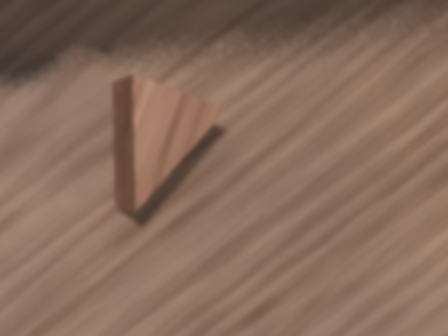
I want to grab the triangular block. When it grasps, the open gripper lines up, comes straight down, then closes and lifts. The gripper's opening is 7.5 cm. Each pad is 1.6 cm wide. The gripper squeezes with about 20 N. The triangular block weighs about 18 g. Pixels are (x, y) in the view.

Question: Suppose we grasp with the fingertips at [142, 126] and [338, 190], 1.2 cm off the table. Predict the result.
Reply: A finger hits the triangular block on the way in.
